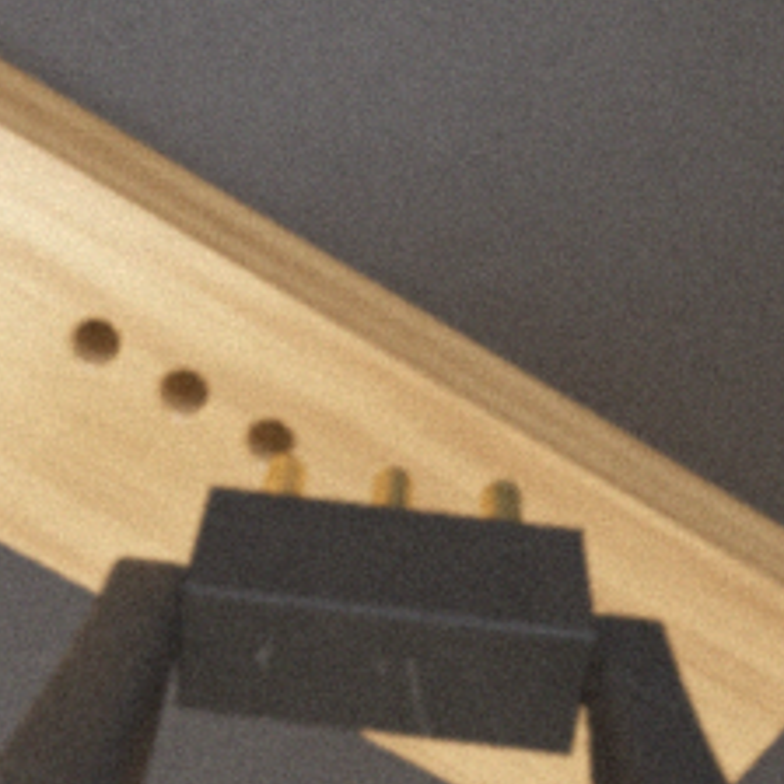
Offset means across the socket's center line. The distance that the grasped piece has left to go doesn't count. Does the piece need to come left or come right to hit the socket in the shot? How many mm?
Left, 17 mm

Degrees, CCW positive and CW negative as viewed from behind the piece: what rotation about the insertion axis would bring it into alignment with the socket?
-25°

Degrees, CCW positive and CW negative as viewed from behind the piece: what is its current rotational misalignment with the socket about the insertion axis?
25°

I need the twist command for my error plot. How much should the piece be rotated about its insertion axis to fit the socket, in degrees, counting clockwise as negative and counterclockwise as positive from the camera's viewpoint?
-25°
